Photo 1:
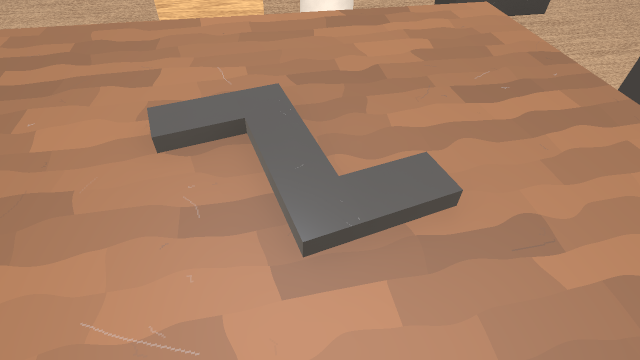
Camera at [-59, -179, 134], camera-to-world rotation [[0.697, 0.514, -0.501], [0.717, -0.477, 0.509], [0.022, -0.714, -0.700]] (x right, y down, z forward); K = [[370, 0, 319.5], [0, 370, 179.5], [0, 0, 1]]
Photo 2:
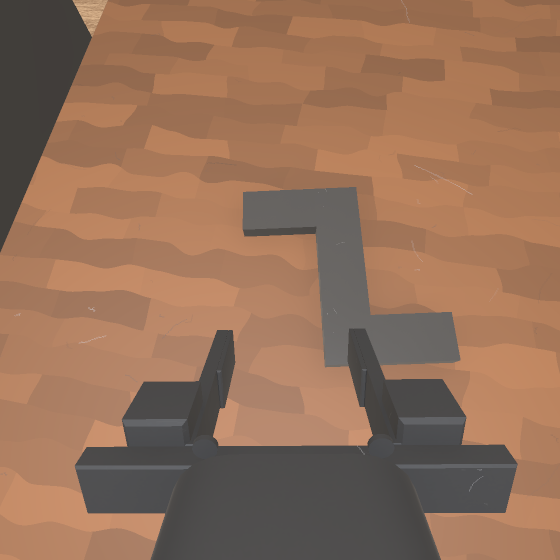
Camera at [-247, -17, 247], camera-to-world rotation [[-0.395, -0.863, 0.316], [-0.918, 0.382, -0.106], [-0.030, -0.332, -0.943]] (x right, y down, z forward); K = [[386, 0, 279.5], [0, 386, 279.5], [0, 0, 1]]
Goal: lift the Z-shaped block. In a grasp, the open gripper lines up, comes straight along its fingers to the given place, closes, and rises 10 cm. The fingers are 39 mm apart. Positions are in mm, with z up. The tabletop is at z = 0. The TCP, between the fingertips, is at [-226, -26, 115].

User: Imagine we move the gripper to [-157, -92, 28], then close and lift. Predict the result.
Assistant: The fingers miss it, and close on air.

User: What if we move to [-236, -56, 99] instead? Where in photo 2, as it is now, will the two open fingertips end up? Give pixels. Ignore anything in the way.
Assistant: [324, 345] and [426, 344]

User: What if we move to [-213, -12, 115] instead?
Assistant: [184, 327] and [295, 326]

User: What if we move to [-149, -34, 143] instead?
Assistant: [164, 114] and [278, 111]

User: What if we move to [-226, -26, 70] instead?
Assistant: [248, 363] and [334, 362]
